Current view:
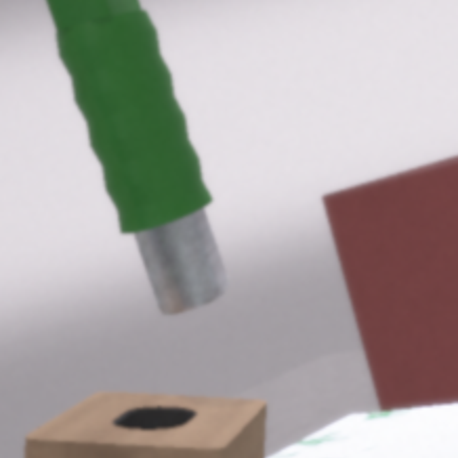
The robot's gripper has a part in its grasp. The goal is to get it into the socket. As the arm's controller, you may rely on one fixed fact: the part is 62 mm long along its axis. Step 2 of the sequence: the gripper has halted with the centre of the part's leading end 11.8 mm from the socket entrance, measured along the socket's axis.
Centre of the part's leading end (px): (196, 299)
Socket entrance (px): (155, 417)
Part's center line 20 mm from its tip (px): (132, 110)
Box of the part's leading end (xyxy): [163, 285, 228, 315]
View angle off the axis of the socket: 77°
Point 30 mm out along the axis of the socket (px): (168, 118)
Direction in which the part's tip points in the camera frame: [0.27, 0.95, 0.18]
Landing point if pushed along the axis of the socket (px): (191, 414)
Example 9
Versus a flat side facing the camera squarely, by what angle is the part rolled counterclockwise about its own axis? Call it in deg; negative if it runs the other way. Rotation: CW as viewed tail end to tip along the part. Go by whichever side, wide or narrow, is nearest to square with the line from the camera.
-15
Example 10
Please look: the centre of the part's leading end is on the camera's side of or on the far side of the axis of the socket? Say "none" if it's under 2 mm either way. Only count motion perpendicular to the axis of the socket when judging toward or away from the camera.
none
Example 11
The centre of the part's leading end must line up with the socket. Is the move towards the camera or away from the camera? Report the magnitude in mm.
Towards, 1.2 mm
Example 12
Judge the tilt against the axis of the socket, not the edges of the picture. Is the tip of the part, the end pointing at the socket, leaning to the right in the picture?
Yes
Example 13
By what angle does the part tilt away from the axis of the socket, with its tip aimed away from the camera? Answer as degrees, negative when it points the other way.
2
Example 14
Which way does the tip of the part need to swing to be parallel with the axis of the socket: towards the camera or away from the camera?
Towards
